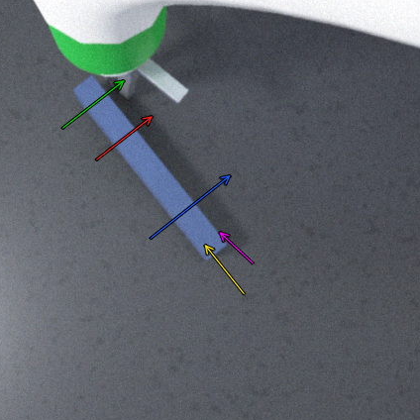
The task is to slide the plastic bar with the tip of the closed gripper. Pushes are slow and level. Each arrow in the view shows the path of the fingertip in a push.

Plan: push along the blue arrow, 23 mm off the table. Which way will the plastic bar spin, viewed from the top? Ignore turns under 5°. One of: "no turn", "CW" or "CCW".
CCW

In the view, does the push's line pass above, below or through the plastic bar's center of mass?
Below it

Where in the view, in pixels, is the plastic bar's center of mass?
(149, 169)

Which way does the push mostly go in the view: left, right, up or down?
right

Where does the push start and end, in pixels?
From (150, 238) to (229, 176)
